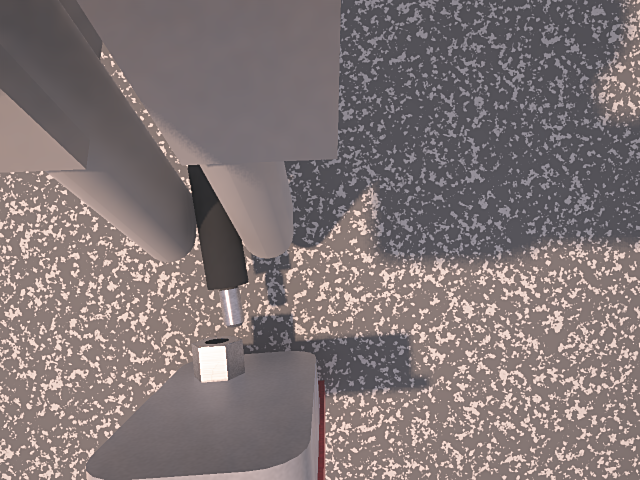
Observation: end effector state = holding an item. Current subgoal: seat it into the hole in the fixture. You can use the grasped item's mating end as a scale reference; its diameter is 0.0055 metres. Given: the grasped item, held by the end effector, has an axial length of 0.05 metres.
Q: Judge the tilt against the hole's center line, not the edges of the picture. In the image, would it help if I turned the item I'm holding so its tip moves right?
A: No
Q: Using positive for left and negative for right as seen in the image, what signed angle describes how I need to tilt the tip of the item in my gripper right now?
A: 4°
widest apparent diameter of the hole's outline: 24 px
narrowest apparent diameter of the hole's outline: 5 px
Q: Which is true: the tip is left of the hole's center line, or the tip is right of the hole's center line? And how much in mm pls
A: 5.0 mm right
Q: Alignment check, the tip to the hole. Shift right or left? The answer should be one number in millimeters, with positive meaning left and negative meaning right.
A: 5.0
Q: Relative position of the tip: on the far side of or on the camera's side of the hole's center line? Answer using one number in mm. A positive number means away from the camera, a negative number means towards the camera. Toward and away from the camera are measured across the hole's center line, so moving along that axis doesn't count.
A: 4.0
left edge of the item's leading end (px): x=227, y=327
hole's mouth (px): x=216, y=341
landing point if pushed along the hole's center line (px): x=235, y=335
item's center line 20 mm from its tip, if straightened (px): x=228, y=252
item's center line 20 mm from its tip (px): x=222, y=252
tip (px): x=234, y=325
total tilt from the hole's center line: 5°
